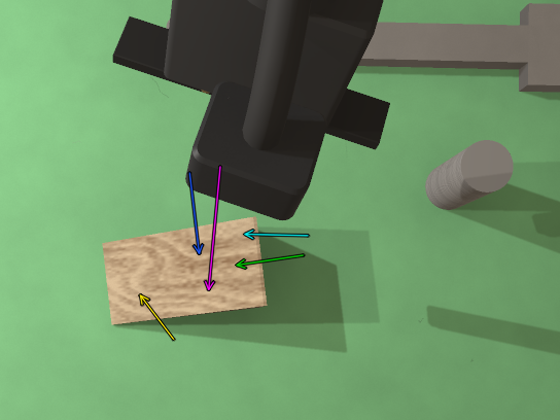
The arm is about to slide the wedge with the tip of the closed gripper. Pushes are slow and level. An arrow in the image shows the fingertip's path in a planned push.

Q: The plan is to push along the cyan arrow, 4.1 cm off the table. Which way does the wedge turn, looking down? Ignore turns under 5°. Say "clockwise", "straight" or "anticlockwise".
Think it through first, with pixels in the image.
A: The push goes from (308, 235) to (244, 234).
In the image, it goes mostly left.
The center of mass is at (203, 271).
The push's line passes above the center of mass.
Pushing left, above the center of mass, turns it counterclockwise.
Answer: anticlockwise
